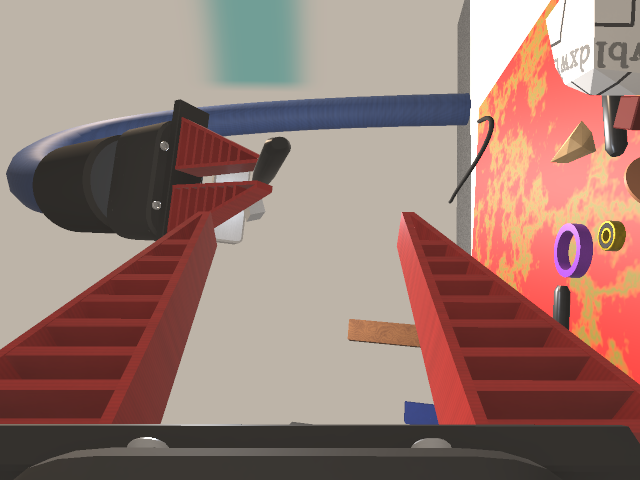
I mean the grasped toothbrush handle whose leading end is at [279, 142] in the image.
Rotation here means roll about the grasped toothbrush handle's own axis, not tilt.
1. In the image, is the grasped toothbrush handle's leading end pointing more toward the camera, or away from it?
toward
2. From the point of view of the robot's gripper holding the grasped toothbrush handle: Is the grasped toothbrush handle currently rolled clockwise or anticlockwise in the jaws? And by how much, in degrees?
20° clockwise
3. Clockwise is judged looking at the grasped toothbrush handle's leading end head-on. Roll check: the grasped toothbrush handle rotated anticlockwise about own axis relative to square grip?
yes
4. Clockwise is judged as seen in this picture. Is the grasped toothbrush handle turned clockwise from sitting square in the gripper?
no
